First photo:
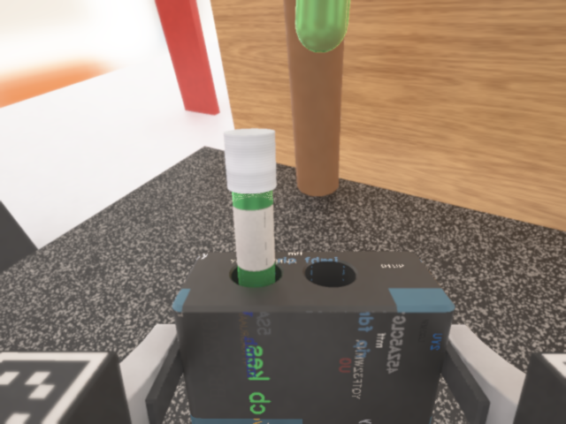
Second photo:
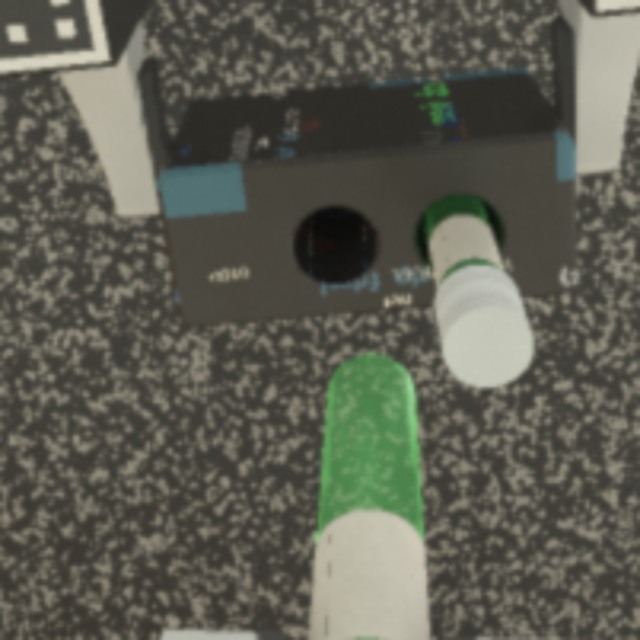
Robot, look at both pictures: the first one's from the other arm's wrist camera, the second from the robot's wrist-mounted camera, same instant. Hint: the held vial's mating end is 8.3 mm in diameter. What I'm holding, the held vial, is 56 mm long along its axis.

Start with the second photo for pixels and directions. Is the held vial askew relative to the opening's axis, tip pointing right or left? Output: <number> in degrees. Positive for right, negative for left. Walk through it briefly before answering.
Tip at [371, 376]
30 mm back along its center line: [369, 575]
If it were straight, that would be at [384, 576]
The difference has a component of 14.9 px left
At about 13.32 px/mm, that's 14.9 / 13.32 = 1.1 mm
Its back end leans asin(1.1 / 30) = 2° that way, so its tip points right
=> 2
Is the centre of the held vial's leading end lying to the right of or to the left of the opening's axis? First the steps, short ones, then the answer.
Tip at [371, 376], opening at [335, 248]
Gap along the axis ≈ 44.7 mm
Pushed straight in, it lands at [360, 209]
Its miss has a component of 26.5 px right
Scale that way ≈ 7.44 px/mm
Offset = 26.5 / 7.44 = 3.6 mm
=> right
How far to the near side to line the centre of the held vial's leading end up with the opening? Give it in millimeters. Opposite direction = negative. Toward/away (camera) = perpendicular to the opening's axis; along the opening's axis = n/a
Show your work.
The second photo: tip at [371, 376], opening at [335, 248]
The first photo: tip at [320, 52], opening at [330, 271]
Let g be the gap along the axis, d the offset away from the second photo's camera, and s the offset to the right in the second photo
s ≈ 3.6 mm
In the second photo it looks 12.7 mm out along the axis: 0.4 g + 0.92 d - 0.03 s = 12.7
In the first photo it looks 35.2 mm out along the axis: 0.85 g + 0.52 d - 0.04 s = 35.2
Solving: g = 45.0 mm, d = -5.7 mm
=> -5.7
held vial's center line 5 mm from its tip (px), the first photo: [322, 17]
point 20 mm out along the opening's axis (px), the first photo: [333, 187]
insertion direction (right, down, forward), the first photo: [0.02, 0.93, 0.36]
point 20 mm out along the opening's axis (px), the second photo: [336, 314]
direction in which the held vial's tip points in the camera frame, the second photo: [0.05, -0.40, 0.91]
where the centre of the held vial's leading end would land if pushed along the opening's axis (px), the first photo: [314, 284]
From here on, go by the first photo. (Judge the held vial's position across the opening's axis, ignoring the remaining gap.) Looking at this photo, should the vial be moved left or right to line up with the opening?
It should be moved right.
